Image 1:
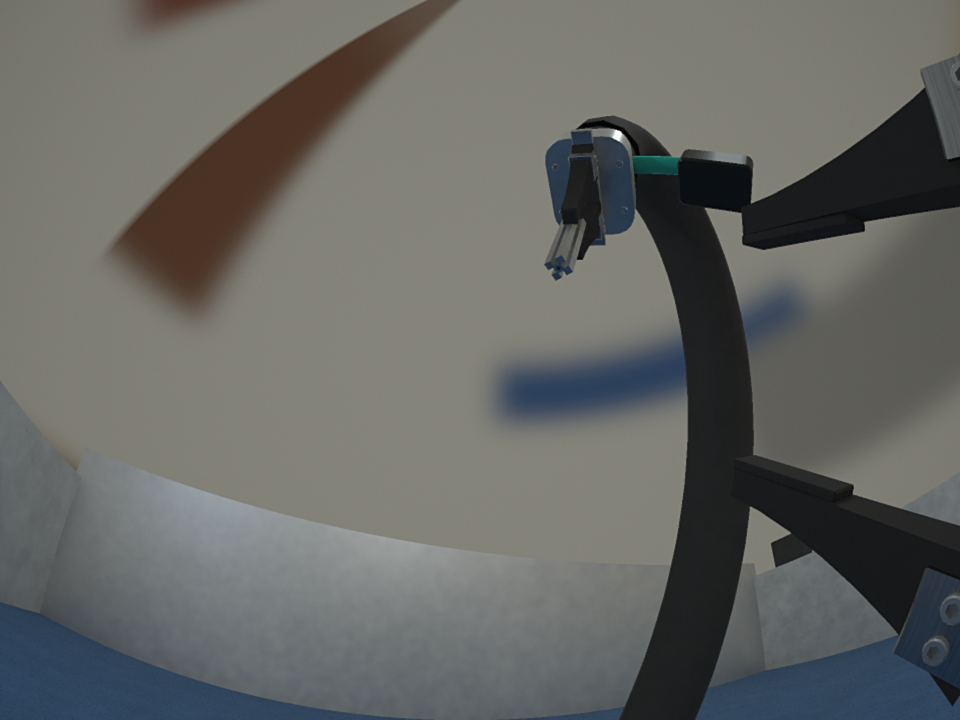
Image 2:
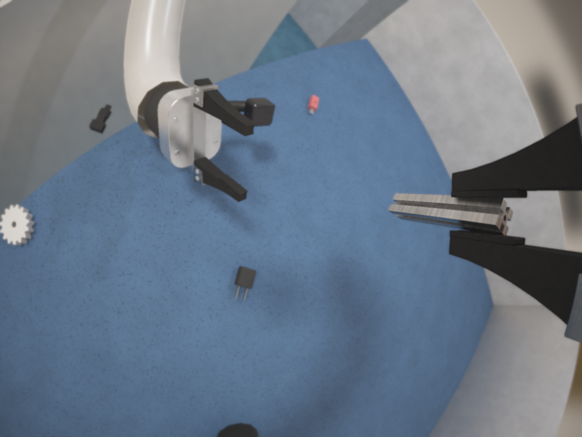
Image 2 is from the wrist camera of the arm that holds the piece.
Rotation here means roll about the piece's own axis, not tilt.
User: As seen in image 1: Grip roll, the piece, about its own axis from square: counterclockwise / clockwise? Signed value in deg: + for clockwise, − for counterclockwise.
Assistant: -26
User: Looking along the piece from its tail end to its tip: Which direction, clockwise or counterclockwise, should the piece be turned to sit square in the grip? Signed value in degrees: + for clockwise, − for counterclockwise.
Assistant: -26
